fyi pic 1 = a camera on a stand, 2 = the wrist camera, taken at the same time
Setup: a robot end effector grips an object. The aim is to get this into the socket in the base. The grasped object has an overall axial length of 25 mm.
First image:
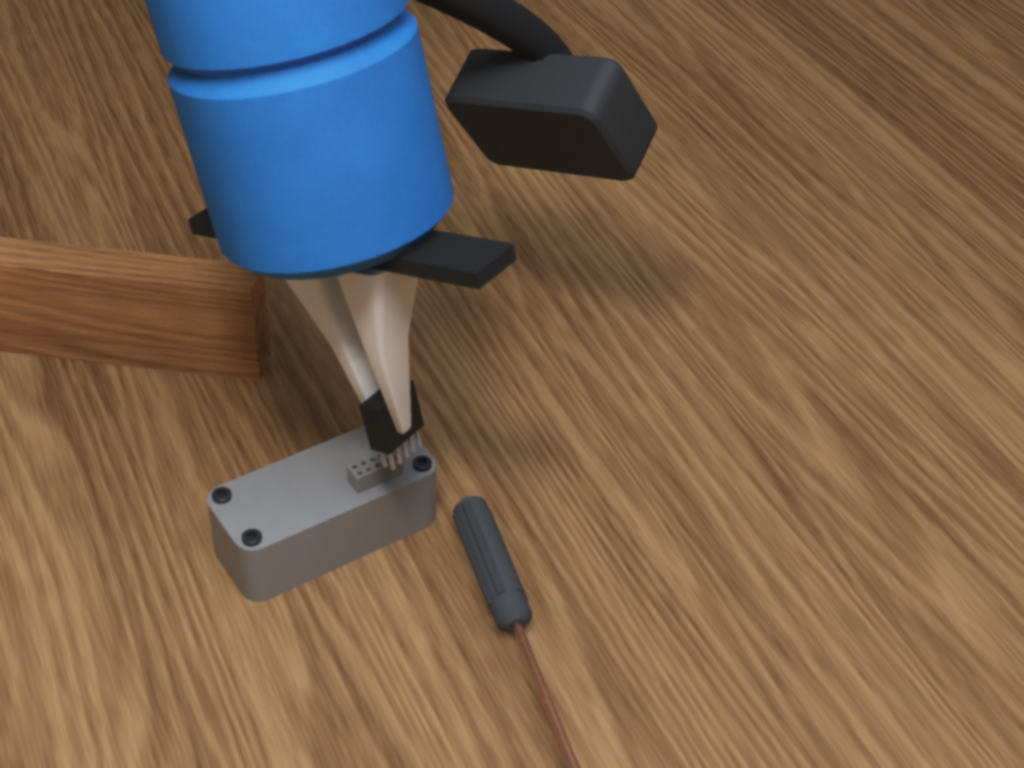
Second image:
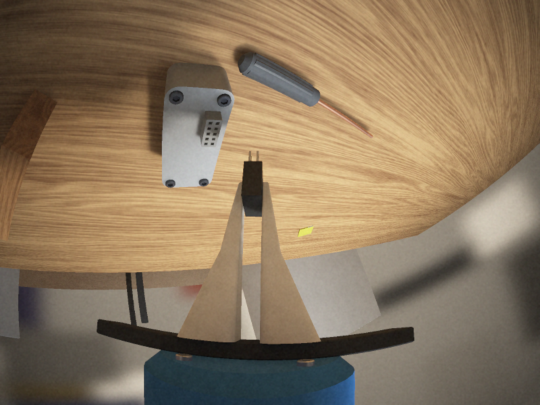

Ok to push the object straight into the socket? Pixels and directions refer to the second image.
Not yet. Tilt the object's rear end 16 deg right, pivoting on its tip. Twist it 21 deg clockwise, as seen from its rear end. Shift the object 17.5 mm left and 7.1 mm towards the camera. Then push it straight in.
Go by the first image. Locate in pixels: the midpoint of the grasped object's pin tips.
(402, 455)
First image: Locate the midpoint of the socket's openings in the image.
(374, 462)
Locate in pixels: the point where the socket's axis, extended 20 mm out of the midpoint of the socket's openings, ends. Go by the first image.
(373, 419)
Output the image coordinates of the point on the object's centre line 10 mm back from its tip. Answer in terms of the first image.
(396, 431)
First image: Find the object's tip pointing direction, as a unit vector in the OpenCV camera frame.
[0.18, 0.84, 0.52]
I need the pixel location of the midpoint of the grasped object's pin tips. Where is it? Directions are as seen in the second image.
(254, 161)
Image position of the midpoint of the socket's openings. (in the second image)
(211, 134)
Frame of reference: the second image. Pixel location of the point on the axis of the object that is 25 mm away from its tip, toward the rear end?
(252, 207)
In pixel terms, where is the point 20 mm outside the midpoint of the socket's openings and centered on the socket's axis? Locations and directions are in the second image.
(216, 164)
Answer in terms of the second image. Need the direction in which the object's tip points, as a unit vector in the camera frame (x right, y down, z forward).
[0.00, -0.87, 0.50]
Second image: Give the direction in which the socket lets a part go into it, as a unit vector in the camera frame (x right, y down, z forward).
[-0.27, -0.85, 0.46]
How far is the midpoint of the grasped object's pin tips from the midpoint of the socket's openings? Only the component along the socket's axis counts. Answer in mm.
18.5 mm
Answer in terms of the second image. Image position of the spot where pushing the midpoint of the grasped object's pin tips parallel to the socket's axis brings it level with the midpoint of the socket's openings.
(246, 135)
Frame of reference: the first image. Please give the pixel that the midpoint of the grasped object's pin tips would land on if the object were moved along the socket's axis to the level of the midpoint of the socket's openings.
(403, 494)
